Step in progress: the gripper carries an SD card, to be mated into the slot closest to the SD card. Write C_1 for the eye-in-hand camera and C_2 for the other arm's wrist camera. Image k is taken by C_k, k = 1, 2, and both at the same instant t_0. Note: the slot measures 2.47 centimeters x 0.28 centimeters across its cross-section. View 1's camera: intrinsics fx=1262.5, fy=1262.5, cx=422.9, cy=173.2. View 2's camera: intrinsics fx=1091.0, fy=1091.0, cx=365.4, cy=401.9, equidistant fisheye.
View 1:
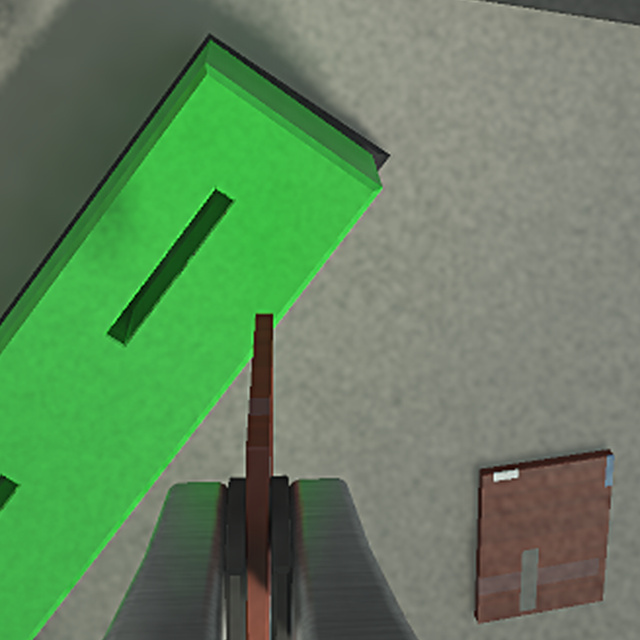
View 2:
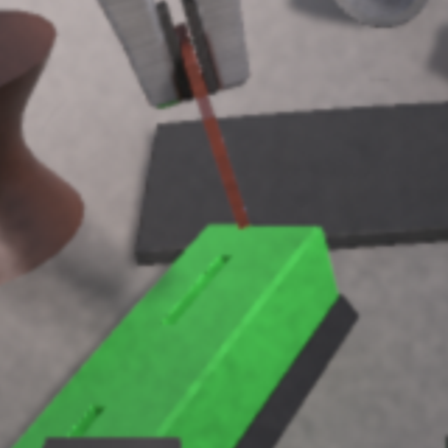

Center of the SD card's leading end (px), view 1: [264, 406]
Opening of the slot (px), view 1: [169, 268]
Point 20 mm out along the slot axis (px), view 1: [157, 327]
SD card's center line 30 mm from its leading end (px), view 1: [257, 550]
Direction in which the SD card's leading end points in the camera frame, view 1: [-0.10, -0.28, 0.95]
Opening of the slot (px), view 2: [197, 288]
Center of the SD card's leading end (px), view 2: [236, 200]
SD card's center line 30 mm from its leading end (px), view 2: [188, 52]
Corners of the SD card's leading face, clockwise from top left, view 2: [223, 176], [233, 172], [250, 227], [239, 231]
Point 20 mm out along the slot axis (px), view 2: [169, 201]
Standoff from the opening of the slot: 21 mm
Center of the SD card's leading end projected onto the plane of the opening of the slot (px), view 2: [263, 294]
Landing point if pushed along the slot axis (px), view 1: [263, 337]
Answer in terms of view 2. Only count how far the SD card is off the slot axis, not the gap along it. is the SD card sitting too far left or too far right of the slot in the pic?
too far right
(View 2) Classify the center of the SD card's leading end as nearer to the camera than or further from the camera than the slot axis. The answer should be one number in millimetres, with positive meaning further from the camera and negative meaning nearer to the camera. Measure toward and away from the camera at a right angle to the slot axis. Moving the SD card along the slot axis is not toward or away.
-10
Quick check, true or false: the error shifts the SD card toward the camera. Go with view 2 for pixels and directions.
True
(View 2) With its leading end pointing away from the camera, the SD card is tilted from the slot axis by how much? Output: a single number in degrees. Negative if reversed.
0.6
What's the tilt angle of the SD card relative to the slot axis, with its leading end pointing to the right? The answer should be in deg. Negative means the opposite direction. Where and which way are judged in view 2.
1.4
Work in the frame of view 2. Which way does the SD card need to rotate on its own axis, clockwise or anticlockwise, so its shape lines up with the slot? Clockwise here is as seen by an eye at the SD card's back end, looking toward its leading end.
Clockwise
